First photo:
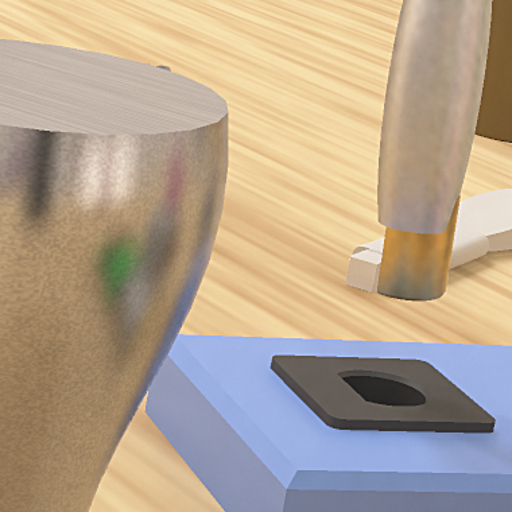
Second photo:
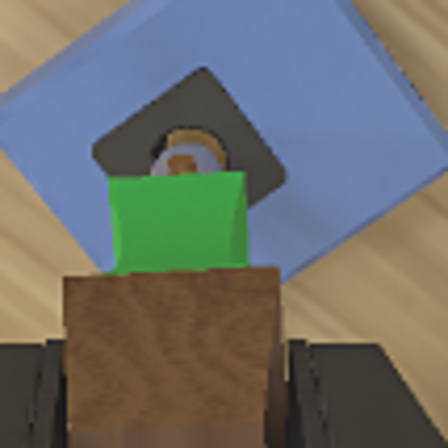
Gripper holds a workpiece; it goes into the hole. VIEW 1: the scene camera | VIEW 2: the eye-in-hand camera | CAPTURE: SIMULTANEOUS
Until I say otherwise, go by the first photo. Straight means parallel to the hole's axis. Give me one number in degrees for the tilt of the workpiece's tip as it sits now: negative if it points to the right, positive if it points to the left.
-2°
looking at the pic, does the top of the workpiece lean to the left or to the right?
left
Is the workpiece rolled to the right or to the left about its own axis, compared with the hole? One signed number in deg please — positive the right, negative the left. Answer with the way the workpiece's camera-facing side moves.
-32
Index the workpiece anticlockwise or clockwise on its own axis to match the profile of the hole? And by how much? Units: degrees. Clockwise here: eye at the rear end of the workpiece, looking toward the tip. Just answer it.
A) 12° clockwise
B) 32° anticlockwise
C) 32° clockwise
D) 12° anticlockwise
B
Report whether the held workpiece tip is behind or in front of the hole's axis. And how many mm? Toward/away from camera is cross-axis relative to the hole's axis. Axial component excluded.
behind, 4 mm
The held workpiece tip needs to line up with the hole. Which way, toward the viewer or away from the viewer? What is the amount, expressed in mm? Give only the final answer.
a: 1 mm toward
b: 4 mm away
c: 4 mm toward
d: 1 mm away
c
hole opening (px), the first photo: [381, 387]
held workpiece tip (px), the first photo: [404, 288]
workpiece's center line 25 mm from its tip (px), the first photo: [439, 53]
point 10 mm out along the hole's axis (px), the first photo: [398, 297]
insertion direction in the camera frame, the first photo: [-0.11, 0.94, 0.33]
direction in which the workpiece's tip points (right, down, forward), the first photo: [-0.07, 0.94, 0.34]
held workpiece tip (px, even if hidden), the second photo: [189, 161]
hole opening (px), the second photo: [189, 164]
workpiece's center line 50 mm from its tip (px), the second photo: [181, 363]
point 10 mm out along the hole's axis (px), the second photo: [191, 192]
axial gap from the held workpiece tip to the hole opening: 10 mm
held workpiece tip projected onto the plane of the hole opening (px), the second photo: [187, 134]
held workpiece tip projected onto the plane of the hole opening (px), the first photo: [387, 377]
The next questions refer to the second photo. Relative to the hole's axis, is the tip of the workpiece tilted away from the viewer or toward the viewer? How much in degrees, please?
toward, 2°
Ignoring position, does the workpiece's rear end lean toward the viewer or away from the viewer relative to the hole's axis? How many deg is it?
away, 2°
